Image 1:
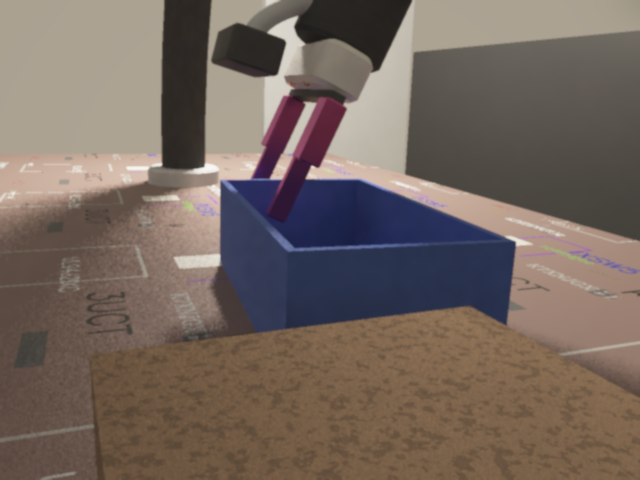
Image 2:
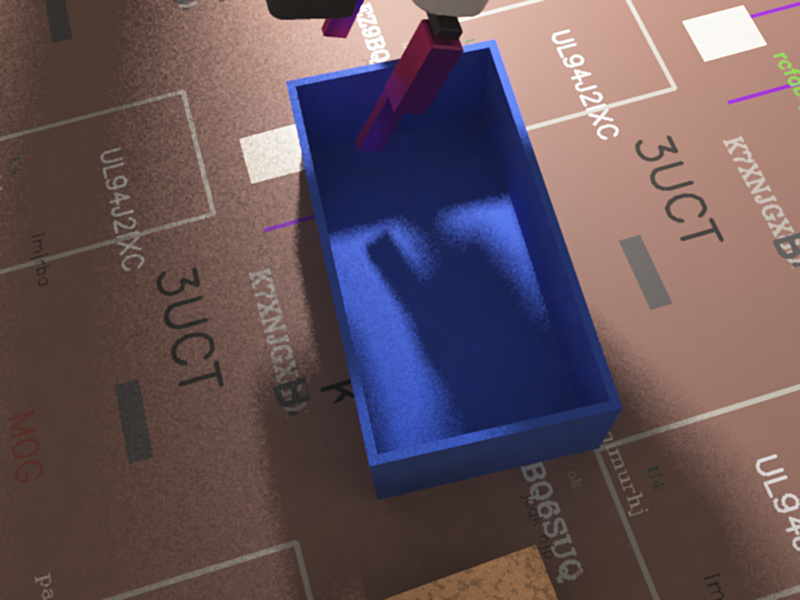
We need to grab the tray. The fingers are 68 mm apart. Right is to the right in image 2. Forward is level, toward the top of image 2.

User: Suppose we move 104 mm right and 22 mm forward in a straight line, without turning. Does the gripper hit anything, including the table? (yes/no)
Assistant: yes
